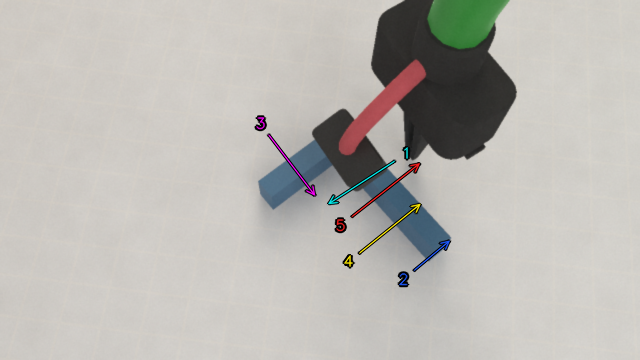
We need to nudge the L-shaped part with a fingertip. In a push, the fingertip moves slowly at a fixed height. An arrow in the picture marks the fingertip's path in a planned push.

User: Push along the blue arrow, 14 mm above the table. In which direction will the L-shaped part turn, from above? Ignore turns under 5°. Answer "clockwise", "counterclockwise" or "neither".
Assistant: counterclockwise
